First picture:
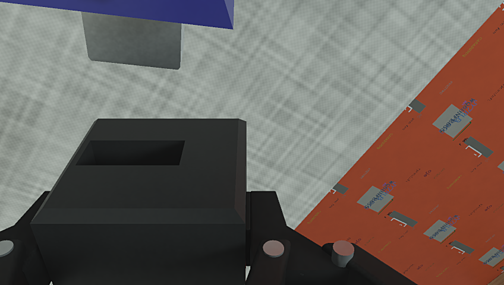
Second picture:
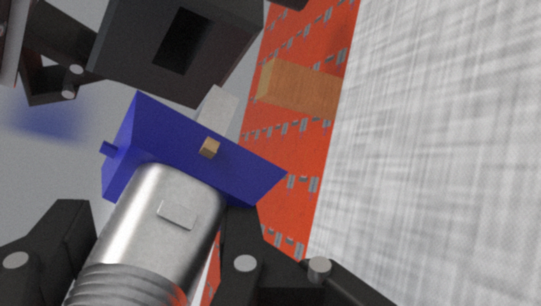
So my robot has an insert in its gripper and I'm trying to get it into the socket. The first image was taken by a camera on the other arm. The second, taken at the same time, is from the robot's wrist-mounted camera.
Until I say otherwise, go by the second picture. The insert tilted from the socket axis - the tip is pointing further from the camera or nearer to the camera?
nearer
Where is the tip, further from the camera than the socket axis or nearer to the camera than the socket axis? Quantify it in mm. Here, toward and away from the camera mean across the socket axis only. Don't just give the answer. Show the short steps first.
The second picture: tip at (212, 109), socket at (182, 43)
The first picture: tip at (138, 56), socket at (132, 152)
Let g be the gap along the axis, d the offset away from the second picture's camera, and s the offset to the right in the second picture
s ≈ 11.9 mm
In the second picture it looks 17.4 mm out along the axis: 0.65 g + 0.76 d - 0.05 s = 17.4
In the first picture it looks 5.5 mm across the axis (right is positive): 1.0 d + 0.01 s = 5.5
Solving: g = 21.4 mm, d = 5.4 mm
So: further, 5.4 mm
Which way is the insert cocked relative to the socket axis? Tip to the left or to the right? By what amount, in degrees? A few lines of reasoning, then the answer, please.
Tip at (212, 109)
50 mm back along its center line: (145, 260)
If it were straight, that would be at (198, 266)
The difference has a component of 53.8 px to the left
At about 4.26 px/mm, that's 53.8 / 4.26 = 12.6 mm
Its back end leans asin(12.6 / 50) = 15° that way, so its tip points to the right
So: right, 15°
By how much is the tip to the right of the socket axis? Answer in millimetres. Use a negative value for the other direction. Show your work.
Tip at (212, 109), socket at (182, 43)
Gap along the axis ≈ 21.2 mm
Pushed straight in, it lands at (217, 62)
Its miss has a component of 37.1 px to the right
Scale that way ≈ 3.13 px/mm
Offset = 37.1 / 3.13 = 11.9 mm
So: 11.9
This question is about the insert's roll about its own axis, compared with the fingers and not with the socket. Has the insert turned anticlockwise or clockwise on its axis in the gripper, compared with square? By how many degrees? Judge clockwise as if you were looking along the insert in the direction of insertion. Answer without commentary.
clockwise, 27°
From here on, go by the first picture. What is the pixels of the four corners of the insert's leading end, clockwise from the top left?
(99, 43), (181, 52), (178, 69), (91, 60)
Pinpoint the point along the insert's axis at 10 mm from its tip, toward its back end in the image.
(136, 21)
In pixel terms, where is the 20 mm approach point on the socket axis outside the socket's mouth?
(120, 81)
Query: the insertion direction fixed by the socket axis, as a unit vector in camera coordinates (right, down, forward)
[0.00, 0.84, 0.54]
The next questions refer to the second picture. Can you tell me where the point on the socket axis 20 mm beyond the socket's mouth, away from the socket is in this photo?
(174, 88)
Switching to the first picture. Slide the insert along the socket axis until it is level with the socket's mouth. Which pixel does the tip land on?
(148, 127)
